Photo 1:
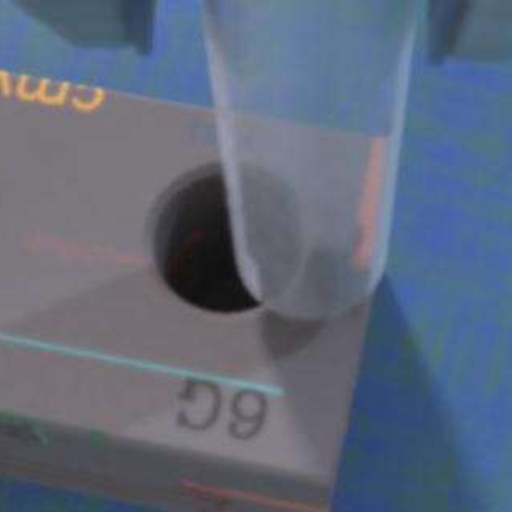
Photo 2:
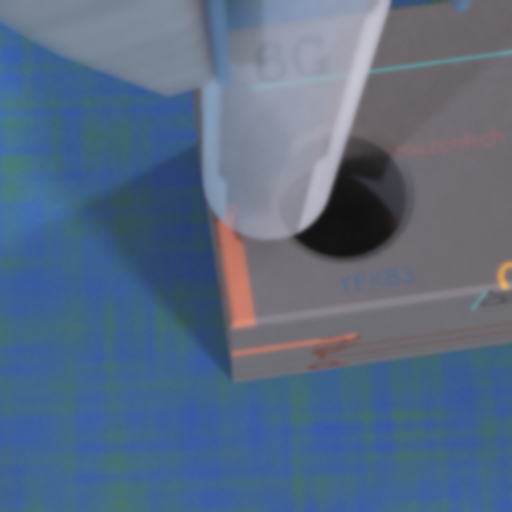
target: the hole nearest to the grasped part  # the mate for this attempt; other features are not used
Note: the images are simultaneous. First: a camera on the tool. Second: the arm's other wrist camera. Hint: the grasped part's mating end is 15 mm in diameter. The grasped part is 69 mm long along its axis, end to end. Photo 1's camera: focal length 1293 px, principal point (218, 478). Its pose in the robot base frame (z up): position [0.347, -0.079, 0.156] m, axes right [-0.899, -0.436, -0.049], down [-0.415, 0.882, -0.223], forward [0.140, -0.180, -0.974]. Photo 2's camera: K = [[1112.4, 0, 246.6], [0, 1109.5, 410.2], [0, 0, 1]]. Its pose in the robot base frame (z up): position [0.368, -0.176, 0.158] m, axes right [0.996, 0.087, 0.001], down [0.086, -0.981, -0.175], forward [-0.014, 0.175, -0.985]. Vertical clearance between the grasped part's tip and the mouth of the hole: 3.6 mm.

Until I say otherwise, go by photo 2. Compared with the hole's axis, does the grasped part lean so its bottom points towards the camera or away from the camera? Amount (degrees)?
Away, 1°

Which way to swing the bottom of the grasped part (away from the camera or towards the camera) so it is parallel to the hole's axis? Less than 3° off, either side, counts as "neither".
neither

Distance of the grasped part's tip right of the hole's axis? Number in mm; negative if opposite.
-9

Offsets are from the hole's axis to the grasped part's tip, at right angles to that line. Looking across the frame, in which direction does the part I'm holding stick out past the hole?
To the left.

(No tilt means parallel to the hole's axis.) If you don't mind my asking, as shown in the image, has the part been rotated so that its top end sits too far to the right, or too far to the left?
Its top end sits 2° too far to the right.

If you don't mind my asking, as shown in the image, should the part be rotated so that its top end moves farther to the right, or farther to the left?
Its top end should move 2° farther to the left.
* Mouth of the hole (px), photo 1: (227, 239)
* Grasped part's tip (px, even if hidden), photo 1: (311, 254)
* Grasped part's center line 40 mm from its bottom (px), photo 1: (309, 15)
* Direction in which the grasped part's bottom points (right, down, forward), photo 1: [0.07, 0.26, 0.96]
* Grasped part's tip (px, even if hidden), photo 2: (266, 181)
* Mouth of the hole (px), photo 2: (342, 192)
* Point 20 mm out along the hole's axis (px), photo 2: (358, 121)
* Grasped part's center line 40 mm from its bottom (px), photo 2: (292, 8)
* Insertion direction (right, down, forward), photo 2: [0.00, 0.18, 0.98]
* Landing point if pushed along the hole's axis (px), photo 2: (266, 192)
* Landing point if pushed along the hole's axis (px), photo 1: (310, 267)

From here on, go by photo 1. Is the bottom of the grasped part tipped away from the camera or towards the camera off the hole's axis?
Towards

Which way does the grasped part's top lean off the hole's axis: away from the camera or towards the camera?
Away

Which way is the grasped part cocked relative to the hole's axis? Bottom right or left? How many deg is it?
Right, 1°
